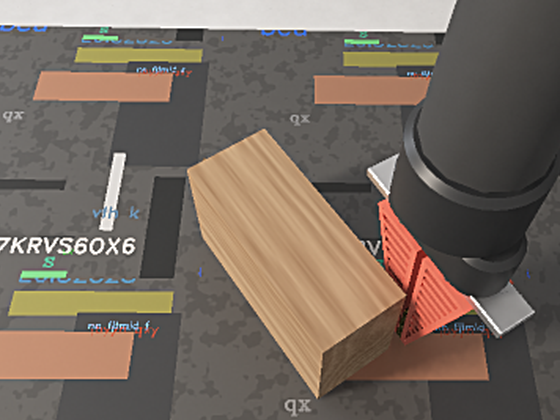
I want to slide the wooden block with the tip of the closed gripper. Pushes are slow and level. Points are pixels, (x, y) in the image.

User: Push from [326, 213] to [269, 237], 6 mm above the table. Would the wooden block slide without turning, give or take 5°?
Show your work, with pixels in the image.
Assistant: In the image, it goes mostly left.
The center of mass is at [290, 262]. Projected to the push's height, it's at [290, 286].
The push's line passes above the center of mass.
Pushing left, above the center of mass, turns it counterclockwise.
Answer: No.
